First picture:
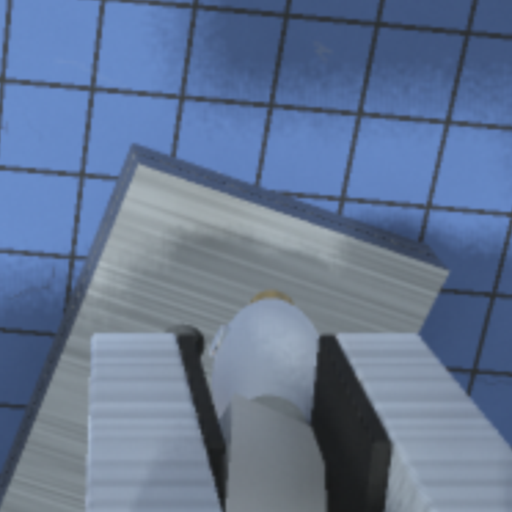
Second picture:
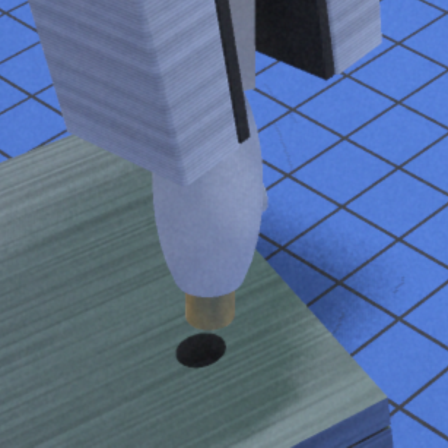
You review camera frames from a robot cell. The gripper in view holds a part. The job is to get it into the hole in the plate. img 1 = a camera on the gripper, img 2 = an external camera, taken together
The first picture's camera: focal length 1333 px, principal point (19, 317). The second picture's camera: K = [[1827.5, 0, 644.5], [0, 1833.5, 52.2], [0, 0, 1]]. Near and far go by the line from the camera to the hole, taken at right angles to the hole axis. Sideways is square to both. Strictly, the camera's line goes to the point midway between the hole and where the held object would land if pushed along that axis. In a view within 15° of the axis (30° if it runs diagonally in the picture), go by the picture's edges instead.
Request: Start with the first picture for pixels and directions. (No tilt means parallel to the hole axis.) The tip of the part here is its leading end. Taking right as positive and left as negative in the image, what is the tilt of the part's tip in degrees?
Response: 10°
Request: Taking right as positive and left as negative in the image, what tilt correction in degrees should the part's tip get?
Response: -10°
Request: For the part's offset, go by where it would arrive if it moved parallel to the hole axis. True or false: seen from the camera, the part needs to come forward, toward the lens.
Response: False
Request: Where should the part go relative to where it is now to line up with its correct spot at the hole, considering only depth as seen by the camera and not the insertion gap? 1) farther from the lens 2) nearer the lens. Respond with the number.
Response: 1
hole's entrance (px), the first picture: (181, 345)
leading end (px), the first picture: (271, 311)
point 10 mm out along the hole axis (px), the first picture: (191, 381)
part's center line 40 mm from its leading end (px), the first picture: (266, 506)
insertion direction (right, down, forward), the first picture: [0.00, -0.39, 0.92]
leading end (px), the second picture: (210, 317)
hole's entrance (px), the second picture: (200, 350)
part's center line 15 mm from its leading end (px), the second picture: (208, 193)
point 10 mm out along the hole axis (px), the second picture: (188, 285)
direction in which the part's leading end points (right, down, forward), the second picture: [-0.09, 0.90, 0.43]
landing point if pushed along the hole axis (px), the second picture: (231, 429)
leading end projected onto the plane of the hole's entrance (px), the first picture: (246, 256)
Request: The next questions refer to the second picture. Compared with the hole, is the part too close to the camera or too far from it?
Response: Too close
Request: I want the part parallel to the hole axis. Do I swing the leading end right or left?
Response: right
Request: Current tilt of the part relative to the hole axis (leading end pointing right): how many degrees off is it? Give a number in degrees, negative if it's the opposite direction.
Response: -8
